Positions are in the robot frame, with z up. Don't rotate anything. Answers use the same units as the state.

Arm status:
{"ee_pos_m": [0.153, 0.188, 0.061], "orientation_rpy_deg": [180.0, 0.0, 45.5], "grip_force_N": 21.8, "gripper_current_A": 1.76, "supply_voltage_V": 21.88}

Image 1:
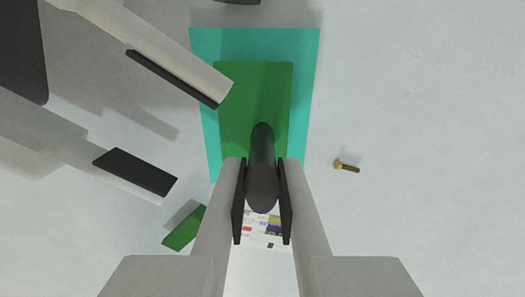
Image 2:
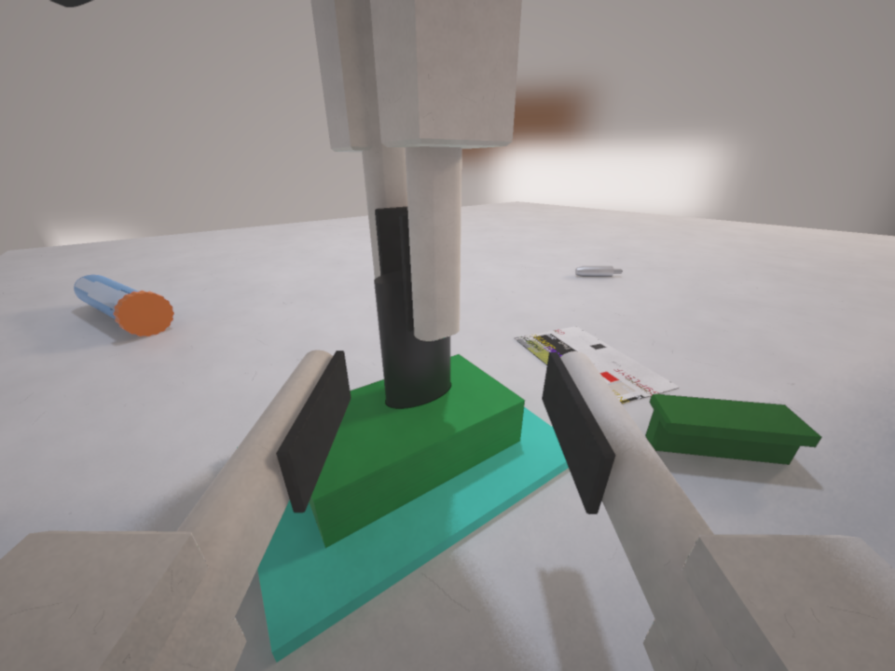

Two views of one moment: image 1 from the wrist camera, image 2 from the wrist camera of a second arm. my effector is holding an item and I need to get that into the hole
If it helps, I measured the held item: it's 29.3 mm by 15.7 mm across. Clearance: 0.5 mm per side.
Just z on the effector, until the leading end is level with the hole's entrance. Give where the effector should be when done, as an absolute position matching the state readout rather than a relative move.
[0.153, 0.188, 0.061]
